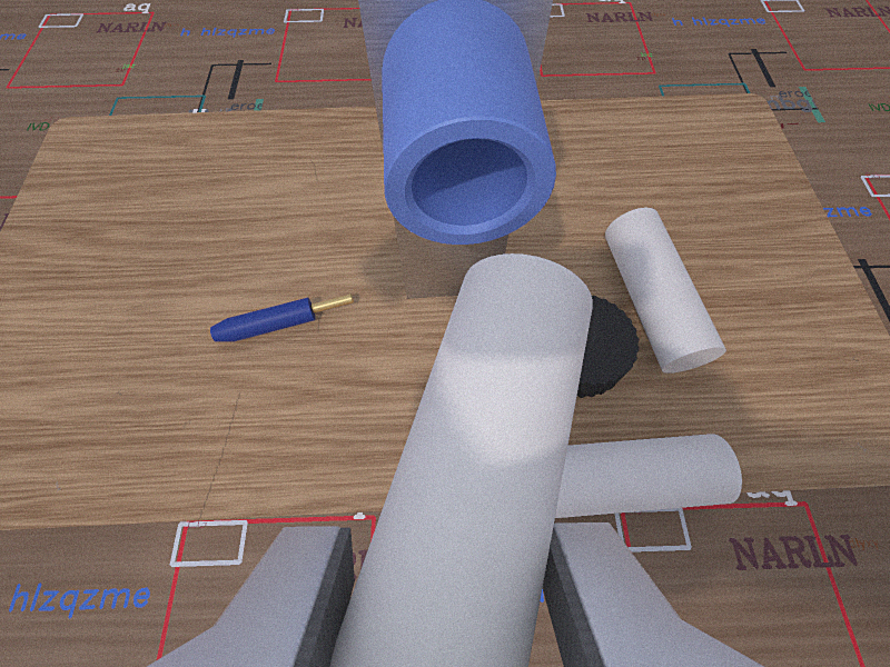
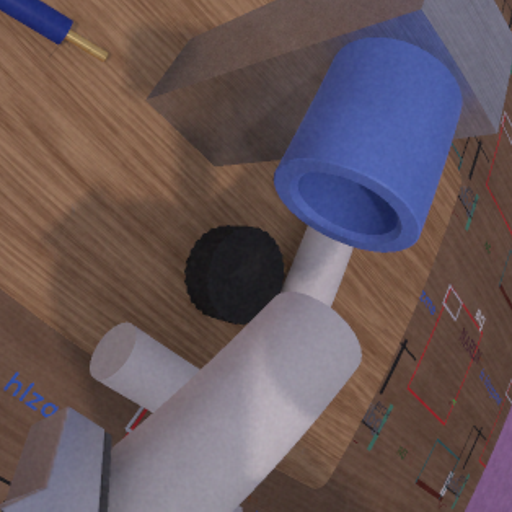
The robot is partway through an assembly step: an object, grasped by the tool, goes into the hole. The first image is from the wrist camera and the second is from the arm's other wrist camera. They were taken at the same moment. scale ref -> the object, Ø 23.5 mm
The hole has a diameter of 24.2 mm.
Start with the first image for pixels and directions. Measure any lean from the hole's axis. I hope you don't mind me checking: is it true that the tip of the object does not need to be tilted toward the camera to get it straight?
No
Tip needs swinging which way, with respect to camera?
Toward the camera.
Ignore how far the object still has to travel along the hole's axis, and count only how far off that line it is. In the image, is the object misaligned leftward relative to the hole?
No
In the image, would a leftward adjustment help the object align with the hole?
Yes
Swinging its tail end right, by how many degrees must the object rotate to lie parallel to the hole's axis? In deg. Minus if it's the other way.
20
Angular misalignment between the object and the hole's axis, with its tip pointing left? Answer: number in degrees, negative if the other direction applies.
-20
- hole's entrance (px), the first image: (470, 192)
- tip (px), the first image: (525, 298)
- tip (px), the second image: (313, 334)
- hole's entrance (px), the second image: (344, 210)
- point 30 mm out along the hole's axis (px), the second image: (283, 331)
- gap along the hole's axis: 26.7 mm
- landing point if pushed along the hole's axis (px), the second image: (364, 229)
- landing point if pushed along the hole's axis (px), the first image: (506, 187)
